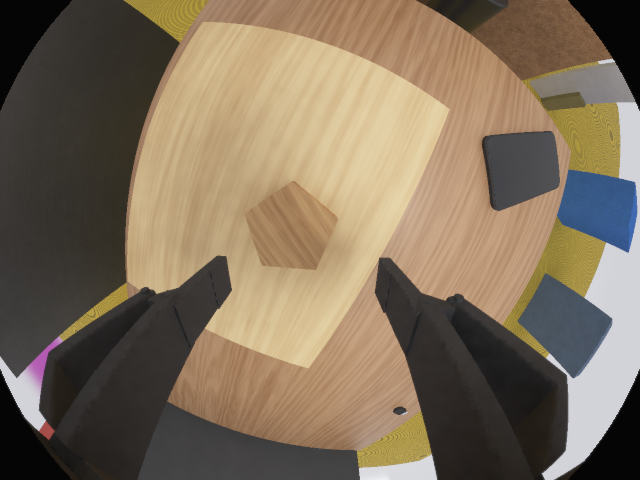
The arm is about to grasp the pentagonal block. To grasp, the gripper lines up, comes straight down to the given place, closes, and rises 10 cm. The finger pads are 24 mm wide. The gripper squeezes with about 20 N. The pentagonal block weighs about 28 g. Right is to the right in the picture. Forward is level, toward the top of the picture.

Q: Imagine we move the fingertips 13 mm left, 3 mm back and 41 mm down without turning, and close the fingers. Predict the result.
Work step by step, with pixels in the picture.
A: Open fingertips: [233, 254] and [346, 256]
Their height above the table: 19 mm
Way in: clear.
Between the pads: nothing. They close 6 mm short of it.
Answer: The fingers miss it, and close on air.
